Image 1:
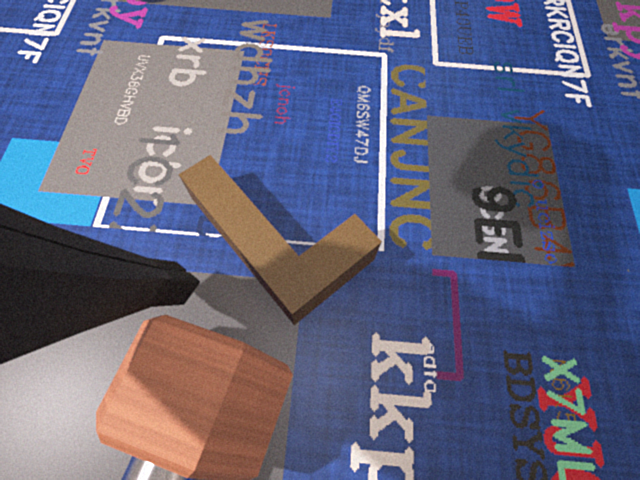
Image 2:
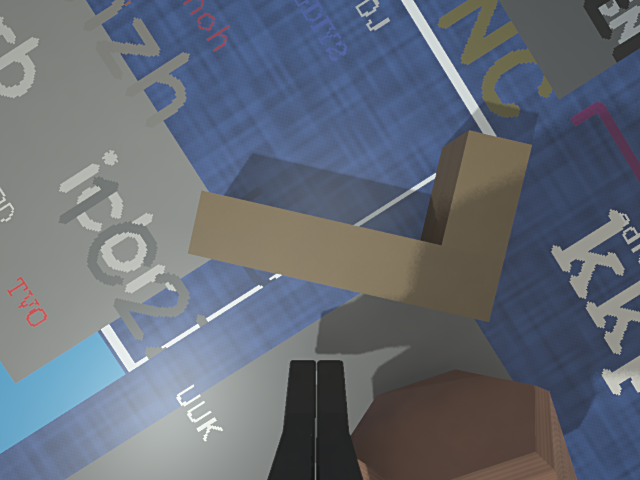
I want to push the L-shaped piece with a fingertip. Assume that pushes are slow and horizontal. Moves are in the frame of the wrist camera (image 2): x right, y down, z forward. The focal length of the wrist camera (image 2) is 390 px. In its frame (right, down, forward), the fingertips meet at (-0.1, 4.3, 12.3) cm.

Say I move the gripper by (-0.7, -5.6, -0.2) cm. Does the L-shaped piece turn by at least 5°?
Yes

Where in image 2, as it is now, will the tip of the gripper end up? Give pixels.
(293, 198)

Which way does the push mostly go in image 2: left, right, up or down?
up

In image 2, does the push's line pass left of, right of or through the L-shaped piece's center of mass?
Left of it
